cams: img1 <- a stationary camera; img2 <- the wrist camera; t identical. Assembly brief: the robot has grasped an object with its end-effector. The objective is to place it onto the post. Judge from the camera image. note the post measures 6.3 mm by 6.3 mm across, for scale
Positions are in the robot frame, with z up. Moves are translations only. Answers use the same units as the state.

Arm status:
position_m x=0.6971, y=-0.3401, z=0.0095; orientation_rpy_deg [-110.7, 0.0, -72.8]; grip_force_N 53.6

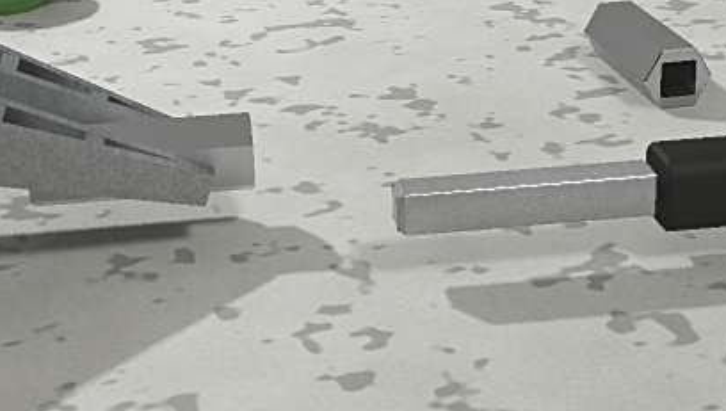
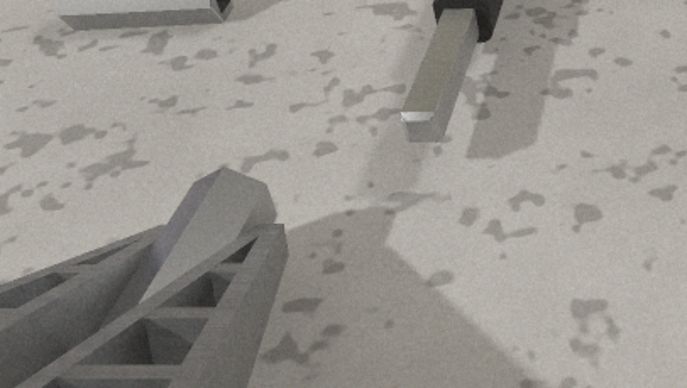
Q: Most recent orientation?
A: [-110.7, 0.0, -72.8]
